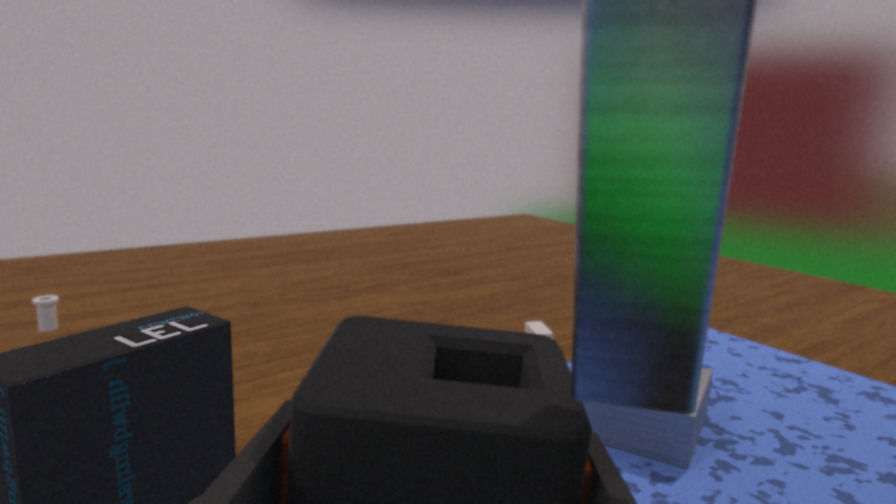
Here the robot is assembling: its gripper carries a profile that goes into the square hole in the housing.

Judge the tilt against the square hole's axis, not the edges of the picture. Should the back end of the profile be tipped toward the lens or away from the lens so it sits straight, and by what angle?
Away from the lens, 17°

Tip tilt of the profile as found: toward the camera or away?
As found, the tip is tilted 17° away from the camera.

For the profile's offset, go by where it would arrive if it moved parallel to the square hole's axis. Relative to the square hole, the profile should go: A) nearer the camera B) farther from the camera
B

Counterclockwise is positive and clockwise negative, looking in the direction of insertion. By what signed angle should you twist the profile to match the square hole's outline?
+13°

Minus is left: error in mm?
21.7 mm

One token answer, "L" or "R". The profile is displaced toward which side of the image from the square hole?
R

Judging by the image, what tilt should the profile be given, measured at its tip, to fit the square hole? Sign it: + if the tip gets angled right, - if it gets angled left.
-6°

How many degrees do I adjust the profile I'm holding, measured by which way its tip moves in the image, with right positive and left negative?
-6°
